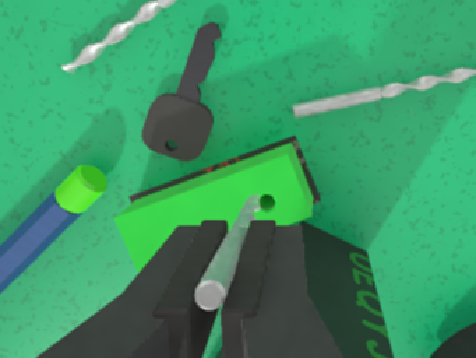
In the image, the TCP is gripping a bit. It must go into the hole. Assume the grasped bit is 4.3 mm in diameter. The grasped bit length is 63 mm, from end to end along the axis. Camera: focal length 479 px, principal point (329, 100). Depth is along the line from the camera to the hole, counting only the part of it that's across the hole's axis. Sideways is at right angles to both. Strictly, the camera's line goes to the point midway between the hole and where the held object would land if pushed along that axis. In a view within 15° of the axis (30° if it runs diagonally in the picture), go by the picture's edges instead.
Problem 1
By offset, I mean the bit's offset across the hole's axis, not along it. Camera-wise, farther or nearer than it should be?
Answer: Nearer

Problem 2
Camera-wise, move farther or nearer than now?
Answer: Farther

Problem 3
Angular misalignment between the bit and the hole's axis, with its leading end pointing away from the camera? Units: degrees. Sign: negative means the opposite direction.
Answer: 7

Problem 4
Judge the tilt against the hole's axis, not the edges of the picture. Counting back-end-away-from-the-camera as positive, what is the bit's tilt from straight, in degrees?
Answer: -7 degrees

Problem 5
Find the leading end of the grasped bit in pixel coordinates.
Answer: (254, 201)

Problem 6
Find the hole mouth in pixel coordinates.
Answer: (266, 202)

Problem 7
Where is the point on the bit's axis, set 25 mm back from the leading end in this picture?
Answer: (243, 225)

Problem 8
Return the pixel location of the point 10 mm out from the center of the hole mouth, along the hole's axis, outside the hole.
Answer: (262, 214)

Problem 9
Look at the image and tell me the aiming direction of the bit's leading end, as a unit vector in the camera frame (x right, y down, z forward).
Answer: [-0.05, -0.01, 1.00]

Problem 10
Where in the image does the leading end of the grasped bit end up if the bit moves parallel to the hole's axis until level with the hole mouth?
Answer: (259, 191)

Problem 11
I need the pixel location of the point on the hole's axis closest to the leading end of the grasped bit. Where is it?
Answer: (263, 213)
